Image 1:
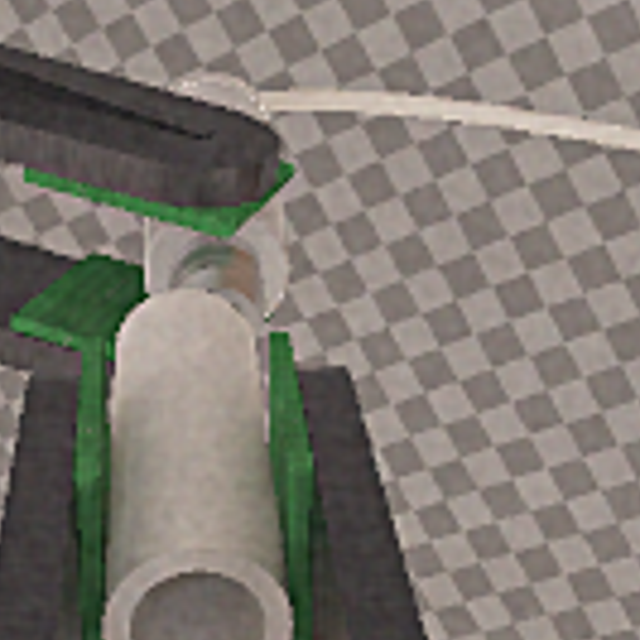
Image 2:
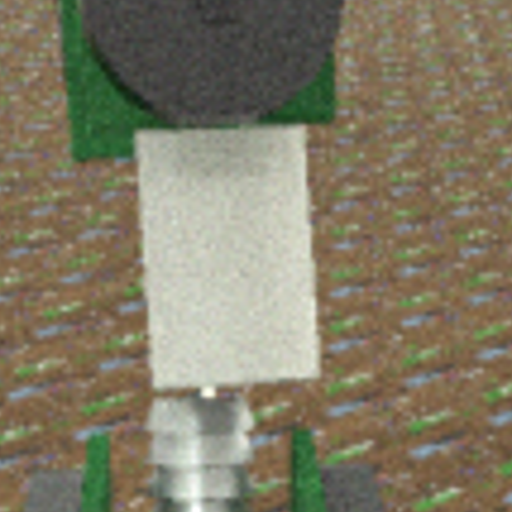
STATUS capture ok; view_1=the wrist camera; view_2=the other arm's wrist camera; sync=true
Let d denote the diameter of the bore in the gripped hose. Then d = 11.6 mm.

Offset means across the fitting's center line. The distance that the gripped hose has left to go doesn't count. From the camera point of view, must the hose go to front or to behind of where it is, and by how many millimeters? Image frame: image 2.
To behind, 3.5 mm
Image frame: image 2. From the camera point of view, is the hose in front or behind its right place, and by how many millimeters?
In front, 3.5 mm
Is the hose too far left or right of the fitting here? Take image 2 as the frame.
right
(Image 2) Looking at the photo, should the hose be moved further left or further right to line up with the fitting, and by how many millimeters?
Further left, 3.6 mm
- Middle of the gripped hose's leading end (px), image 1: (185, 351)
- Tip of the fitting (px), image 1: (219, 322)
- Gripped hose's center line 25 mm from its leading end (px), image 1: (190, 462)
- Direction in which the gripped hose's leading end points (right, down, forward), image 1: [-0.04, -0.42, 0.91]
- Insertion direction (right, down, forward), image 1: [-0.03, -0.46, 0.89]
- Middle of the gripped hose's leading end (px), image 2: (236, 384)
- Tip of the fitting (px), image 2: (199, 398)
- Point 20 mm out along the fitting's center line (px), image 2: (194, 194)
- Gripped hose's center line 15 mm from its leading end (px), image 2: (226, 228)
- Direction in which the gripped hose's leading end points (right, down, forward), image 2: [0.07, 1.00, 0.03]
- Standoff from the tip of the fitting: 1.4 mm
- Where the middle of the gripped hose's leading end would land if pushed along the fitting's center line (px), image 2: (236, 398)
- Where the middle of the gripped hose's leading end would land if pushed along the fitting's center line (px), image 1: (185, 346)
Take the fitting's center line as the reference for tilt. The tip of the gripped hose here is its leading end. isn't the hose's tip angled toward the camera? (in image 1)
no
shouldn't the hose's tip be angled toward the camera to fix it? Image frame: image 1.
yes
